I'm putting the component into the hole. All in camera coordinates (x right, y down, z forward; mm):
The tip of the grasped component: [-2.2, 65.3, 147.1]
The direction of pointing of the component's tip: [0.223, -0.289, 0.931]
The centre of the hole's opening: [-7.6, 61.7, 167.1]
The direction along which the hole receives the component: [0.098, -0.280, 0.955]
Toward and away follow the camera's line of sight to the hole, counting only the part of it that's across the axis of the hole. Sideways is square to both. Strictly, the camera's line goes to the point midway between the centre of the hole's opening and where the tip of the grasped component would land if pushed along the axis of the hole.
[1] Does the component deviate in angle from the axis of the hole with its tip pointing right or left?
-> Right
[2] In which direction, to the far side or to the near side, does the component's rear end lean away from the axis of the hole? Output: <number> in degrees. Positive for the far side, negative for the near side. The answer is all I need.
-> 2
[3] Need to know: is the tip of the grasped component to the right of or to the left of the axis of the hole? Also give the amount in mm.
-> 7 mm right
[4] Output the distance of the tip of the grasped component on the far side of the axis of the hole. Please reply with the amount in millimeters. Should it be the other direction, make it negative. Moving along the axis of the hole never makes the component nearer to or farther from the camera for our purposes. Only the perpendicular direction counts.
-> -3
